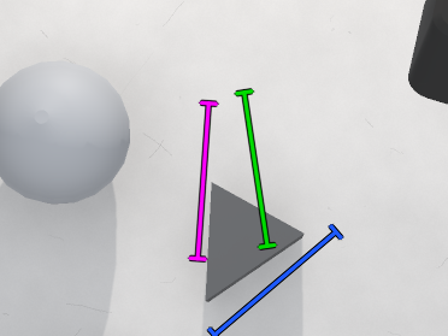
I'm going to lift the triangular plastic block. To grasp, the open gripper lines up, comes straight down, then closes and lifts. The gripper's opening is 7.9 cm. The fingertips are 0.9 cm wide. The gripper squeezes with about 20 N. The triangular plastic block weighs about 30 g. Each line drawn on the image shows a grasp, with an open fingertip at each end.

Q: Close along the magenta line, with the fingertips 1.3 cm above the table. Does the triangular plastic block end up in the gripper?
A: No.
